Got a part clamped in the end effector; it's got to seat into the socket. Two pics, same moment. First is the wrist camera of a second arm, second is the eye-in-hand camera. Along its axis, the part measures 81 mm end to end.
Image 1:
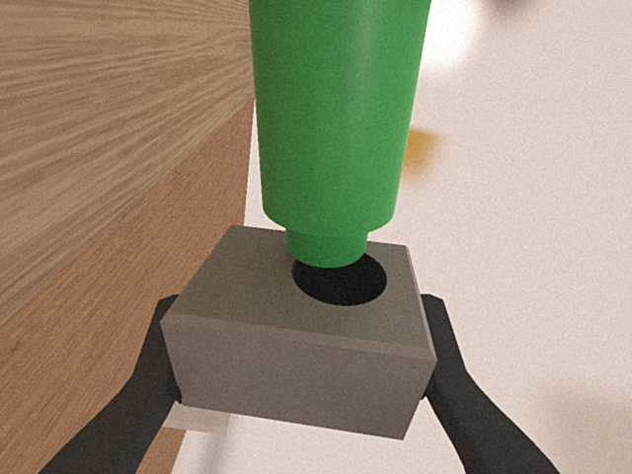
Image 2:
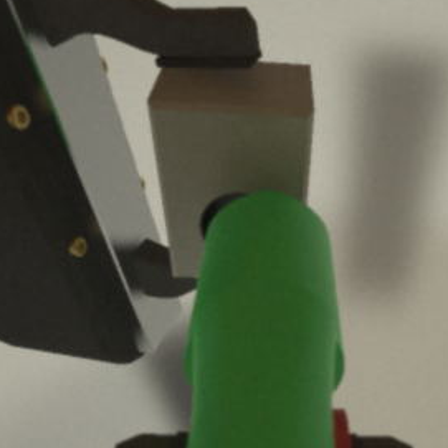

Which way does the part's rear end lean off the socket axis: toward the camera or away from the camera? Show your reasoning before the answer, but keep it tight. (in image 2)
If it were straight, the part would be seen about 35° from end-on
It's seen about 33° from end-on
Its rear end leans 35 - 33 = 2° toward the camera, so its tip points away from the camera
=> Toward
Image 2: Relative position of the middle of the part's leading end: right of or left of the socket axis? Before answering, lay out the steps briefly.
Tip at (269, 223), socket at (242, 229)
Gap along the axis ≈ 2.0 mm
Pushed straight in, it lands at (269, 217)
Its miss has a component of 26.9 px right
Scale that way ≈ 4.49 px/mm
Offset = 26.9 / 4.49 = 6.0 mm
=> Right
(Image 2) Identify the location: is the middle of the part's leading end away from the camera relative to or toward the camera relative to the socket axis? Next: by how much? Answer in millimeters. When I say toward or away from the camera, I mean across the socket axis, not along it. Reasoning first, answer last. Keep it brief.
Image 2: tip at (269, 223), socket at (242, 229)
Image 1: tip at (326, 244), socket at (339, 271)
Let g be the gap along the axis, d the offset away from image 2's camera, and s the offset to the right in image 2
s ≈ 6.0 mm
In image 2 it looks -2.1 mm out along the axis: 0.59 g + 0.81 d - 0.03 s = -2.1
In image 1 it looks 5.3 mm out along the axis: 0.79 g - 0.01 d + 0.61 s = 5.3
Solving: g = 2.0 mm, d = -3.8 mm
=> 3.8 mm toward
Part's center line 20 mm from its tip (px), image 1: (330, 151)
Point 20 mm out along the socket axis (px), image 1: (352, 176)
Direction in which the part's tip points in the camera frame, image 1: [-0.03, 0.85, 0.52]
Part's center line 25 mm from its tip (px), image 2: (267, 297)
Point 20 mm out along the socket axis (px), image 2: (236, 288)
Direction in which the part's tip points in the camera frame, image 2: [-0.04, -0.68, 0.73]
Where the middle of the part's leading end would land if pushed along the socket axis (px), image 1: (325, 252)
